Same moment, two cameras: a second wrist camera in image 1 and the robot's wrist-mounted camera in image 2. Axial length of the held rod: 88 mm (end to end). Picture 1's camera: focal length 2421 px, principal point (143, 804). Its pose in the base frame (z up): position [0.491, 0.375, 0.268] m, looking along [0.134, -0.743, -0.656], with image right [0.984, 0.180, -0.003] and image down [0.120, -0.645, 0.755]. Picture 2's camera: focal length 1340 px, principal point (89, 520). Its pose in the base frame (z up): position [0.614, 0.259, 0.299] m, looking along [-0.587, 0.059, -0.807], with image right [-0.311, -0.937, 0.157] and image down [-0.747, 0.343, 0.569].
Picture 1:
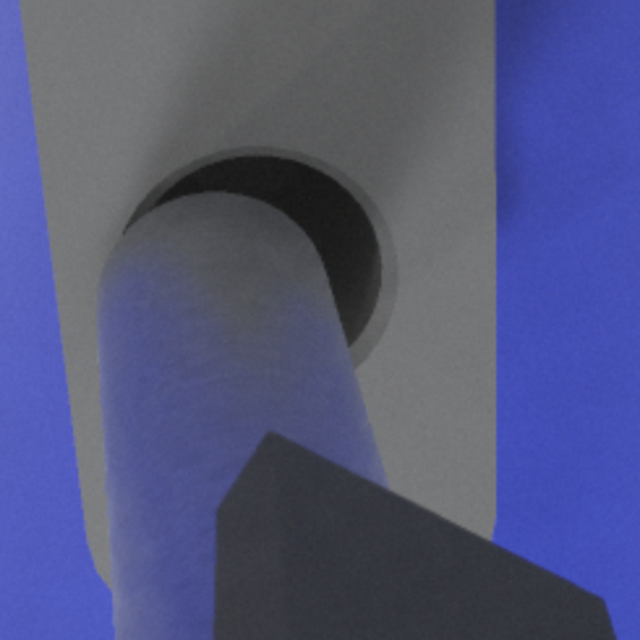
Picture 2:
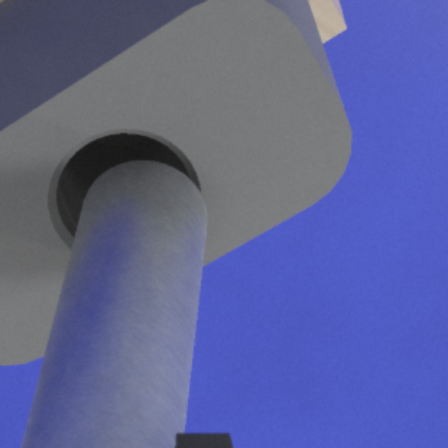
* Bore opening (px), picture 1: (255, 282)
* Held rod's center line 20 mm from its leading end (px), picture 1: (228, 395)
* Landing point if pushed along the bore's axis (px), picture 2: (144, 214)
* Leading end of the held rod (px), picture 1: (212, 307)
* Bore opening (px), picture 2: (124, 201)
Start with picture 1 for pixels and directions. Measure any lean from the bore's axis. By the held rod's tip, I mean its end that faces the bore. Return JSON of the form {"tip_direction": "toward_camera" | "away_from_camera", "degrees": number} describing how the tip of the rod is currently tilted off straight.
{"tip_direction": "away_from_camera", "degrees": 6}
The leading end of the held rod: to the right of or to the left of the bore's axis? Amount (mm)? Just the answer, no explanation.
3.8 mm left
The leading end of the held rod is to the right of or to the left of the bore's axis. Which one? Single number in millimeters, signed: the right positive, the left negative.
-3.8
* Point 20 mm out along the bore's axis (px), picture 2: (127, 264)
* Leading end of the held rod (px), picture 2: (144, 218)
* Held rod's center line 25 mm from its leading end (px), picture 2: (129, 299)
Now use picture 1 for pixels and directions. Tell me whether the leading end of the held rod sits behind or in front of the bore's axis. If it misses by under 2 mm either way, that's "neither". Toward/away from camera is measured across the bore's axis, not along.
neither
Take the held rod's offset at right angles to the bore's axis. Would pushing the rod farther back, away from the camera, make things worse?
Yes
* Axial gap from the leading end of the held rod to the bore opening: 1.4 mm
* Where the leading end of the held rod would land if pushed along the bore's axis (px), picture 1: (212, 300)
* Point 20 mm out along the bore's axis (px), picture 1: (259, 392)
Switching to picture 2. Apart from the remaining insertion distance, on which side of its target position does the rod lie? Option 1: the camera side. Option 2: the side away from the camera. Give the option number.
2
